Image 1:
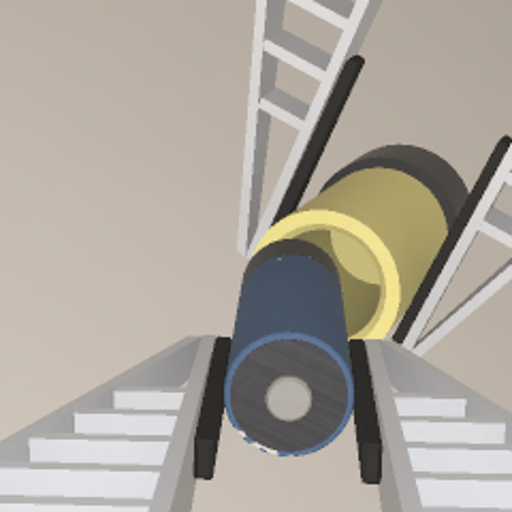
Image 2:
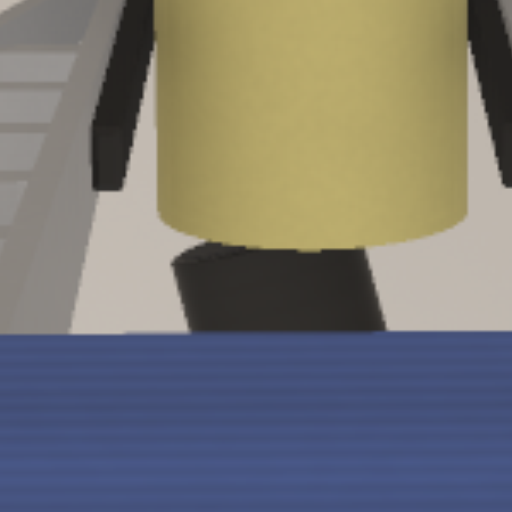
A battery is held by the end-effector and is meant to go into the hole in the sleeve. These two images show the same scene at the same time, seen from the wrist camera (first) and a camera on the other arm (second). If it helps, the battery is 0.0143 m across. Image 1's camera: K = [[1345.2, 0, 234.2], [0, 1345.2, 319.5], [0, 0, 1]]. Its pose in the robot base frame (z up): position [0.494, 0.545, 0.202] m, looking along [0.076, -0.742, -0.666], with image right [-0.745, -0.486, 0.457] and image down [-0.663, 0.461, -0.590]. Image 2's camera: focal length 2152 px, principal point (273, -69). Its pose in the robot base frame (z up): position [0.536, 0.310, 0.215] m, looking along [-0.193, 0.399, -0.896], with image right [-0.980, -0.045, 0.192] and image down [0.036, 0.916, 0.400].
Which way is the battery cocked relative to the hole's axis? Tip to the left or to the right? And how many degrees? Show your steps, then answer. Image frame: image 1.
Tip at (291, 286)
50 mm back along its center line: (288, 396)
If it were straight, that would be at (157, 399)
The difference has a component of 125.6 px to the right
At about 8.62 px/mm, that's 125.6 / 8.62 = 14.6 mm
Its back end leans asin(14.6 / 50) = 17° that way, so its tip points to the left
=> Left, 17°
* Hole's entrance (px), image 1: (322, 287)
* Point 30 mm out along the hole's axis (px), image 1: (256, 347)
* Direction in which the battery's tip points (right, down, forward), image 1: [0.05, -0.26, 0.96]
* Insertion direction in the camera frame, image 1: [0.33, -0.27, 0.90]
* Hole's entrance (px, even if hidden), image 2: (312, 208)
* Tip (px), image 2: (262, 232)
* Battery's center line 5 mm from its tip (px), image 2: (279, 297)
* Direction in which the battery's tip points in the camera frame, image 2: [-0.26, -0.96, 0.03]
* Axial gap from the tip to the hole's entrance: 2.2 mm
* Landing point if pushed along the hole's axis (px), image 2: (261, 203)
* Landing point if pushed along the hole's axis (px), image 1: (295, 282)
